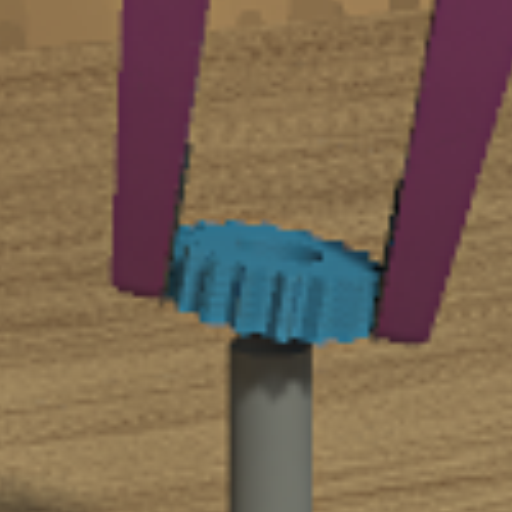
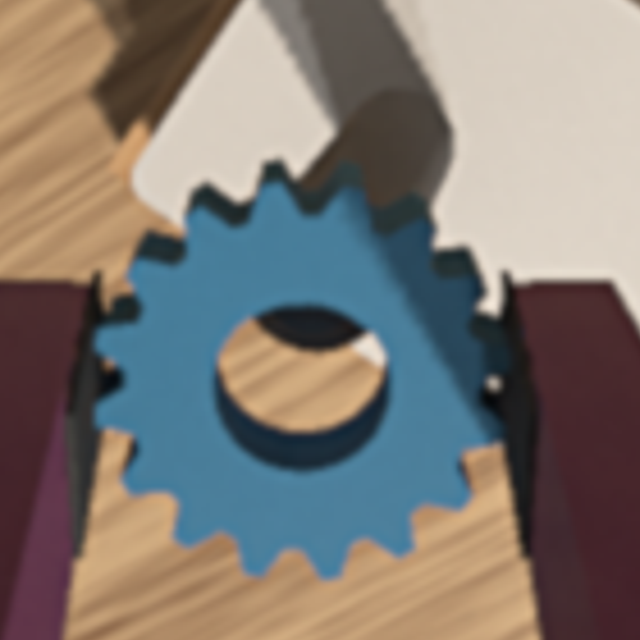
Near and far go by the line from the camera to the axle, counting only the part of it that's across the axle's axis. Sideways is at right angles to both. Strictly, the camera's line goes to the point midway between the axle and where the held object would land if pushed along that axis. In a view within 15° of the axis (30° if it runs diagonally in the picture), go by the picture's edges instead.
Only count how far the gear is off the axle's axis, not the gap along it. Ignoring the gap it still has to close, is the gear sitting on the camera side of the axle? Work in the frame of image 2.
No
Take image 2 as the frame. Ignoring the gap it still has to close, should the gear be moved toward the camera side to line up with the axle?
Yes
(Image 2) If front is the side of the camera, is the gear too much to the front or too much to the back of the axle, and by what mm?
Too much to the back, 3.2 mm.
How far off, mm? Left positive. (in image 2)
-1.9 mm
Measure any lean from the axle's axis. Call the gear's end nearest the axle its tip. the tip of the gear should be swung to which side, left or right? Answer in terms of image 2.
right
